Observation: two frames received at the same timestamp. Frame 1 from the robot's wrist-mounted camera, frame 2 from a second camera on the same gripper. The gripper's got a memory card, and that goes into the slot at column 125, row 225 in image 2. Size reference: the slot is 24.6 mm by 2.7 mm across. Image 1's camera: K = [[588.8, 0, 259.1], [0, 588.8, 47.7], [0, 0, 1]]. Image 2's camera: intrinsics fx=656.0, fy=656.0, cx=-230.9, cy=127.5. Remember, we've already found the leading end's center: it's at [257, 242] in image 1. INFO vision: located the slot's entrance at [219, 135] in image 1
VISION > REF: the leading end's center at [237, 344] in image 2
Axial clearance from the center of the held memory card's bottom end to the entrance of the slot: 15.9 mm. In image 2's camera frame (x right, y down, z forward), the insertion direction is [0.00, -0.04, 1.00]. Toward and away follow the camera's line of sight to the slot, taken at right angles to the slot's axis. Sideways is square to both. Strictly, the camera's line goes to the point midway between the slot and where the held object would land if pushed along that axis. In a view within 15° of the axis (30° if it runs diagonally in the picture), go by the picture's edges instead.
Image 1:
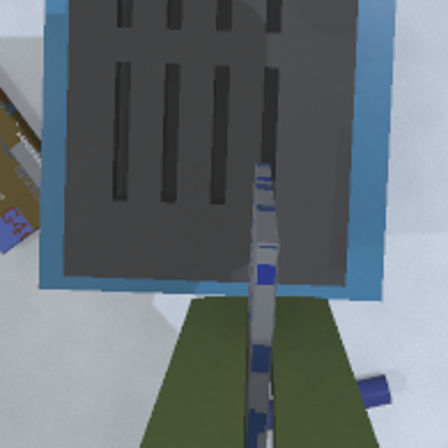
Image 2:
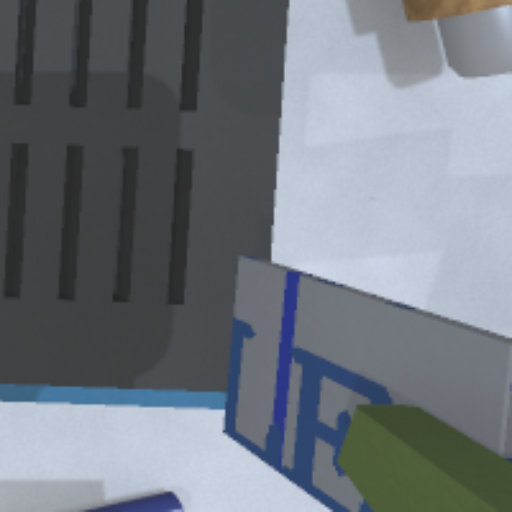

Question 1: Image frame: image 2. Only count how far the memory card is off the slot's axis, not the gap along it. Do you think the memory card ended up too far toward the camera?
No

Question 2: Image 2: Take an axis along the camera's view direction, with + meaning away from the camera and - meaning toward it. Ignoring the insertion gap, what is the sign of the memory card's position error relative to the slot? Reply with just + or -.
+

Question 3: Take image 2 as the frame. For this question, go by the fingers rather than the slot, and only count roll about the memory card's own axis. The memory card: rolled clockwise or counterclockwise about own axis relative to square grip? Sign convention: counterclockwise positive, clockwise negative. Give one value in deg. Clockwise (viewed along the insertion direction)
-3

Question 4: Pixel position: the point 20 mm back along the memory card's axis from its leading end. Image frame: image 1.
[259, 307]

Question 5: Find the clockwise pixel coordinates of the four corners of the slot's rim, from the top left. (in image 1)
[214, 65], [230, 65], [225, 204], [209, 204]

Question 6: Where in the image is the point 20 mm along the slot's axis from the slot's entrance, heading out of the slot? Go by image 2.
[211, 255]

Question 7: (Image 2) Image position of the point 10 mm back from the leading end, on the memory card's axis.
[298, 375]

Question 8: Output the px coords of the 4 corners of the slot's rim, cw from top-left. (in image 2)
[121, 146], [138, 147], [129, 302], [112, 301]

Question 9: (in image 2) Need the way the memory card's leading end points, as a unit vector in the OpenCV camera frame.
[-0.01, -0.04, 1.00]

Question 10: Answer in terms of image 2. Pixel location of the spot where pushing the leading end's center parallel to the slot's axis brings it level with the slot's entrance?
[165, 306]

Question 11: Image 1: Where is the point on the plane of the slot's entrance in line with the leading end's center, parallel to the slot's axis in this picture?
[258, 208]
